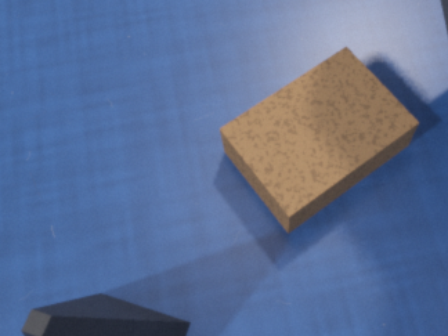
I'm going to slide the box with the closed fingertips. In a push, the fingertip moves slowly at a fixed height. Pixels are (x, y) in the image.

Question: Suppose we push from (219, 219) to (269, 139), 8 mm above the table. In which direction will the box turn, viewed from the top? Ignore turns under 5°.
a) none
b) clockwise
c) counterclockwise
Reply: b
